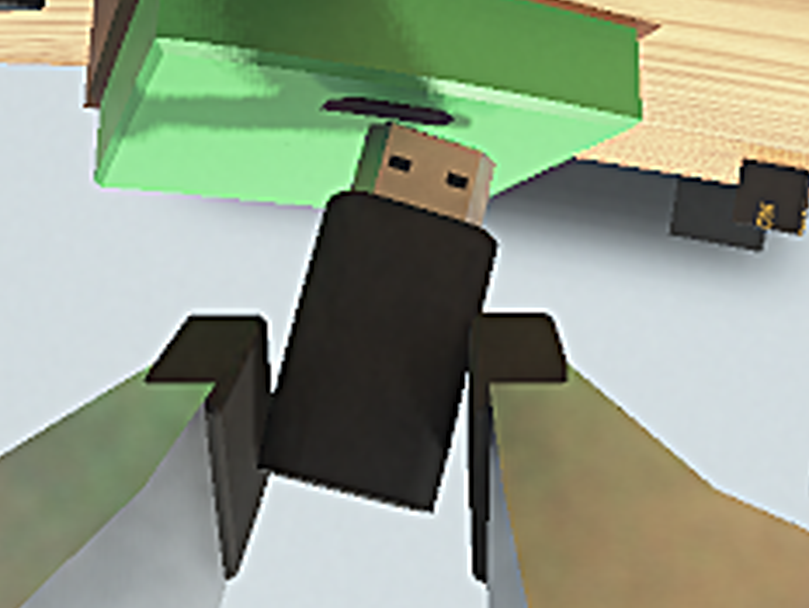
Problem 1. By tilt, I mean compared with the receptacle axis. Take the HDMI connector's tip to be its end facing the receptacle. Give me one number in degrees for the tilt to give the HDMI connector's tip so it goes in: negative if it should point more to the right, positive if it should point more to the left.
+14°

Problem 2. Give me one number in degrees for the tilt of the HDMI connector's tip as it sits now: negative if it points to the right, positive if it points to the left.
-14°

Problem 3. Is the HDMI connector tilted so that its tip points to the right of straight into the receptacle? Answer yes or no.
yes

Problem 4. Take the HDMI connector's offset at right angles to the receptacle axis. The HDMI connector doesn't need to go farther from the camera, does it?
No, it doesn't.

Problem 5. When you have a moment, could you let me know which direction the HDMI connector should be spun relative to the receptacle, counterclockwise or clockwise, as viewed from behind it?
Clockwise

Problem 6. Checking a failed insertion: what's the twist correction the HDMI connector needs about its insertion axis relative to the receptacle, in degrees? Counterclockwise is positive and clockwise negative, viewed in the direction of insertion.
-13°

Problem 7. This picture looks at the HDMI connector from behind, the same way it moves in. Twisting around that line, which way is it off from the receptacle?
Counterclockwise.

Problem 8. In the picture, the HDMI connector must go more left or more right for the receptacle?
More left

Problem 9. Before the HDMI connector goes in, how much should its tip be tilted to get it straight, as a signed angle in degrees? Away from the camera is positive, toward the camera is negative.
-5°

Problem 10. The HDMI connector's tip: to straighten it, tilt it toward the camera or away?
Toward, by 5°.

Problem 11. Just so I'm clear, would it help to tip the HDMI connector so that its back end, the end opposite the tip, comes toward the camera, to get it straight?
No
